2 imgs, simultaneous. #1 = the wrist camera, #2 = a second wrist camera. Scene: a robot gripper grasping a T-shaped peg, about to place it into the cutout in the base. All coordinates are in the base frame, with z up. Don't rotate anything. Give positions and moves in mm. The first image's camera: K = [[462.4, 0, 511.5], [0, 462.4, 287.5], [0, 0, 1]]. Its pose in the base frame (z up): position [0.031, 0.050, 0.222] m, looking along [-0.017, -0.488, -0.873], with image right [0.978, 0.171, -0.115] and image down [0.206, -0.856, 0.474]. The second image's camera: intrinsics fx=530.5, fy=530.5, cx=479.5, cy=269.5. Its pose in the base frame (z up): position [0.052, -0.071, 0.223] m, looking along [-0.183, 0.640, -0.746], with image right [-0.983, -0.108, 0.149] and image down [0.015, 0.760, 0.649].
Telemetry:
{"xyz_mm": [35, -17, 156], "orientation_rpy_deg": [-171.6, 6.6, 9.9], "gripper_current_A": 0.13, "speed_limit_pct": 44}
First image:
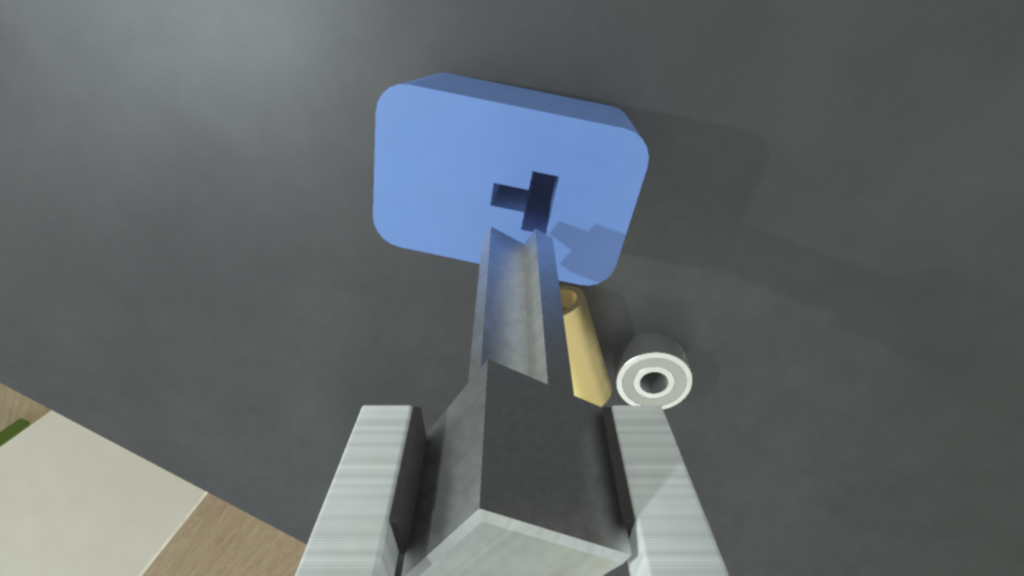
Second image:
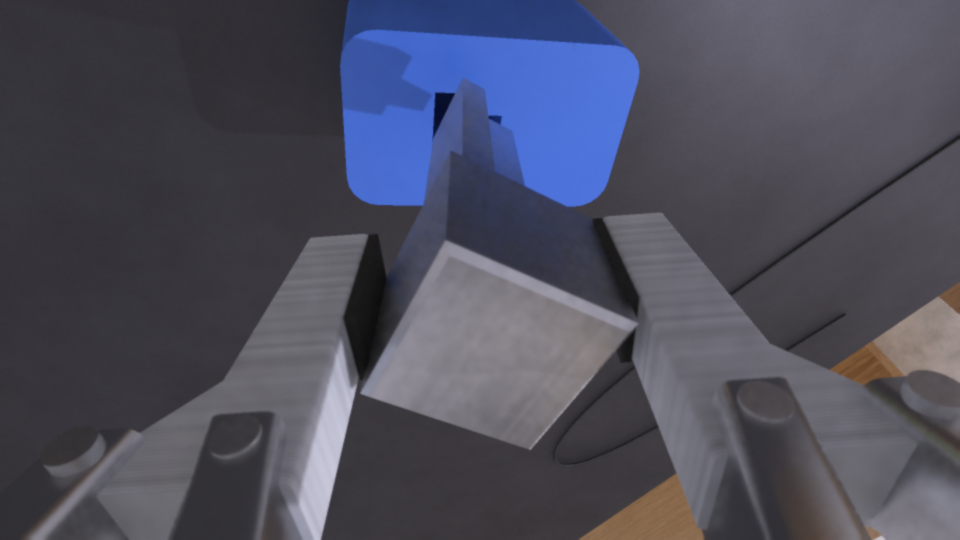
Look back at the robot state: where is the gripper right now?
[35, -17, 156]
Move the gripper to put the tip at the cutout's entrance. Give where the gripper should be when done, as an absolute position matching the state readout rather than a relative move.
[35, -8, 138]
